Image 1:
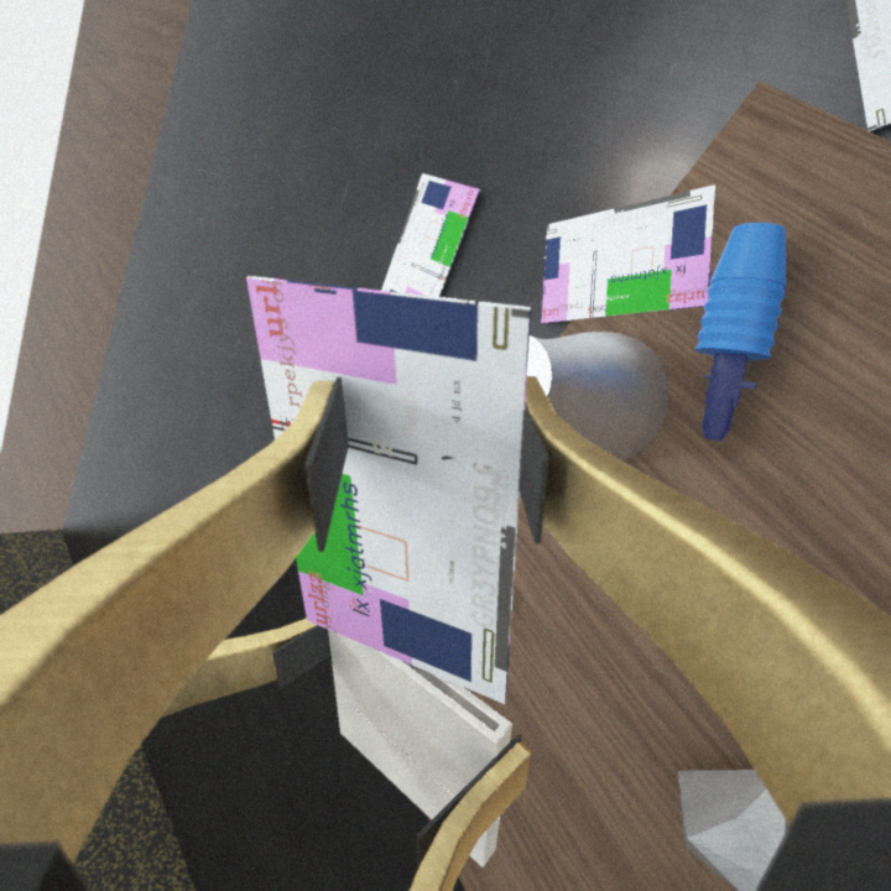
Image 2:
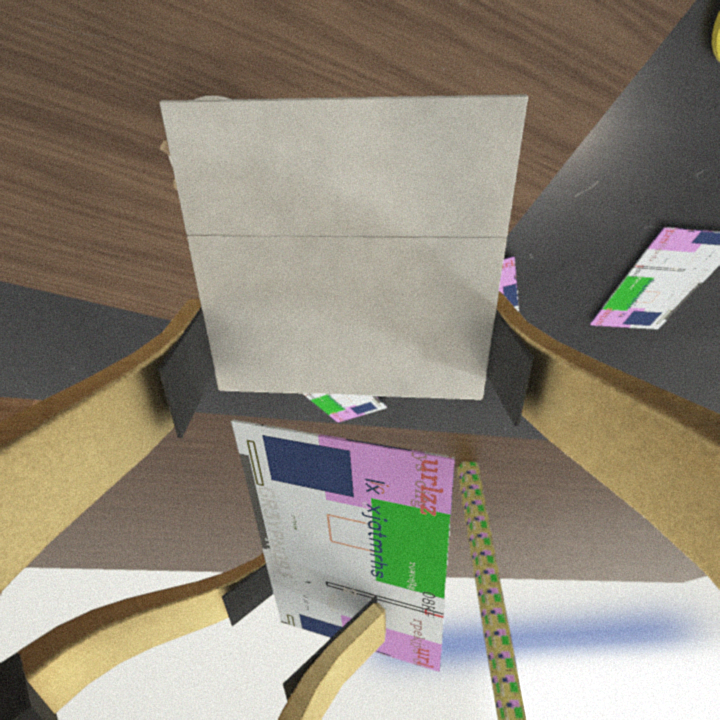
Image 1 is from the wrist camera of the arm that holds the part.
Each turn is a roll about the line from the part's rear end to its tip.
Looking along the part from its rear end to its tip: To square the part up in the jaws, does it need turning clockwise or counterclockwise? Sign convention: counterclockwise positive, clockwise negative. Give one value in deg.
29
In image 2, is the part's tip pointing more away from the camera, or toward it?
toward
